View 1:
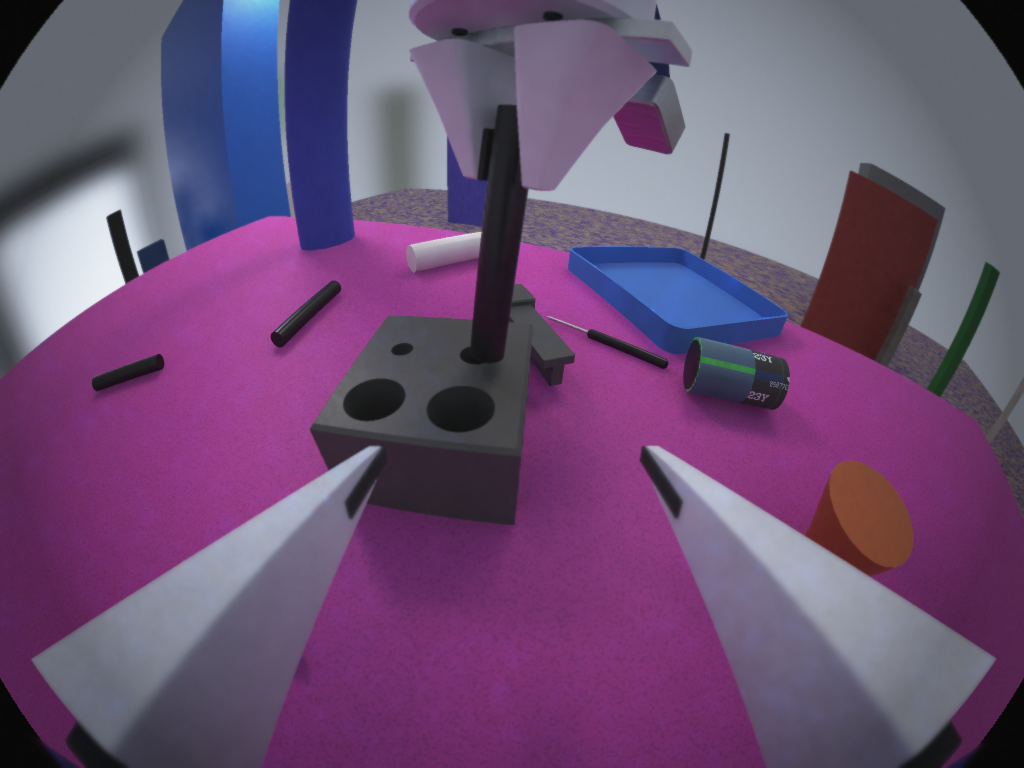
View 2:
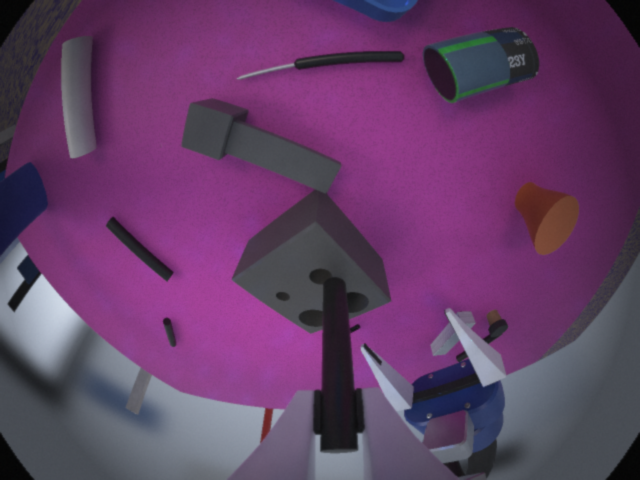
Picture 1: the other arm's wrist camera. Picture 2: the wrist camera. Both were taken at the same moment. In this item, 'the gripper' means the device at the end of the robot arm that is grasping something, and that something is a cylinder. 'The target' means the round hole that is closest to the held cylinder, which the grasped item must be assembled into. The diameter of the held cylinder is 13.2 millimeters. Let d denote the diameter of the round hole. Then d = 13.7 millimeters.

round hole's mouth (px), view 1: (476, 354)
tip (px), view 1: (486, 353)
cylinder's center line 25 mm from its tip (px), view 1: (494, 292)
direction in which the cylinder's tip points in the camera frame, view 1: [-0.13, 0.81, 0.57]
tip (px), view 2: (334, 285)
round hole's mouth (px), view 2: (320, 276)
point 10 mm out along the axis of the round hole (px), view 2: (319, 290)
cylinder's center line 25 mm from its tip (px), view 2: (335, 319)
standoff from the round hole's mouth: 5 mm
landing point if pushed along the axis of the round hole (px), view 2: (334, 279)
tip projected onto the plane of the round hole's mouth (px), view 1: (487, 364)
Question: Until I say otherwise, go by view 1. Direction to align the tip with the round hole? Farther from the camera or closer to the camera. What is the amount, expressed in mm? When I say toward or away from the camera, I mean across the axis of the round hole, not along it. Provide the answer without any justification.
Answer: 7 mm farther
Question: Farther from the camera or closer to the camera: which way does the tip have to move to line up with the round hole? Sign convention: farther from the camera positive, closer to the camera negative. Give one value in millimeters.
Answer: +7
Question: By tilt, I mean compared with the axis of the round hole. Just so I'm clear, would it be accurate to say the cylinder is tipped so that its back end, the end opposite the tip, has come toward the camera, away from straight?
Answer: No
